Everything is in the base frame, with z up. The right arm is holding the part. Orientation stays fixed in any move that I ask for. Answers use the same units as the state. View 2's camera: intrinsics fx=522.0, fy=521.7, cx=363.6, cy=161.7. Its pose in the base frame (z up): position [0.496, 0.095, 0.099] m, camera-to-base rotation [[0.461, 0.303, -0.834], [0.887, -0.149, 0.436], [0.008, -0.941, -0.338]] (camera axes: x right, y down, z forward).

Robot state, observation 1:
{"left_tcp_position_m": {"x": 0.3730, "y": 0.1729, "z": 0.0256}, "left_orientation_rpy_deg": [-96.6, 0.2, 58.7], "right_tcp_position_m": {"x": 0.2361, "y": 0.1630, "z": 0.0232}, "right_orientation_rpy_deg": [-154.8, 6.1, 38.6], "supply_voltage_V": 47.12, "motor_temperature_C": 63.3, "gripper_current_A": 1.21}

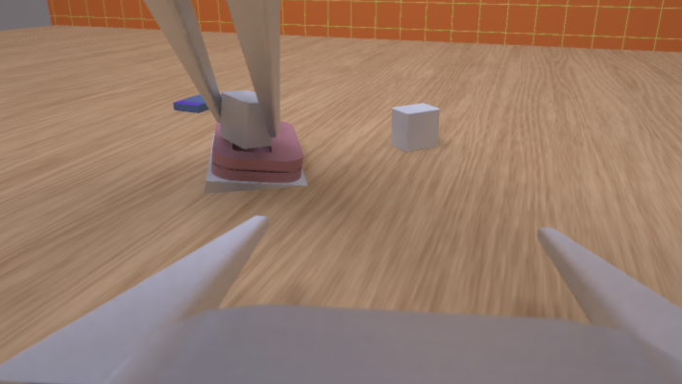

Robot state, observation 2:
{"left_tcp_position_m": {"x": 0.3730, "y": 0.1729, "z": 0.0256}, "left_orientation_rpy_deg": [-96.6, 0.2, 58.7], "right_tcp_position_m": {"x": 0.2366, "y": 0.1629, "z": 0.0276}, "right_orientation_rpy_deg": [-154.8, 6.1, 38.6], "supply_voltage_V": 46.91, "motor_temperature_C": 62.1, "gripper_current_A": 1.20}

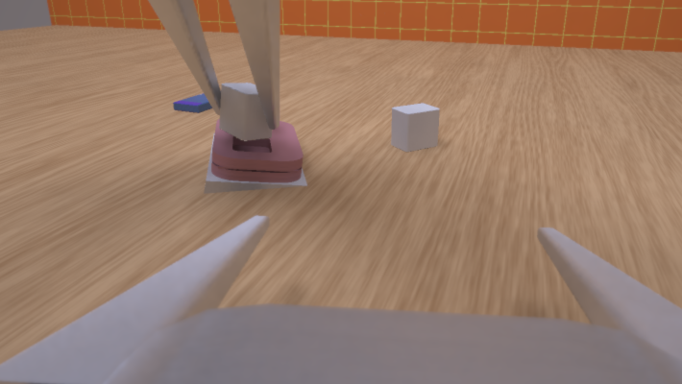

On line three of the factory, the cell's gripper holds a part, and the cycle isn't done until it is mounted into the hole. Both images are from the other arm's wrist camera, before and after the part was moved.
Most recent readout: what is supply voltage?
46.91 V
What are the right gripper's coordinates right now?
{"x": 0.2366, "y": 0.1629, "z": 0.0276}
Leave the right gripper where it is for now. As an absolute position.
{"x": 0.2366, "y": 0.1629, "z": 0.0276}
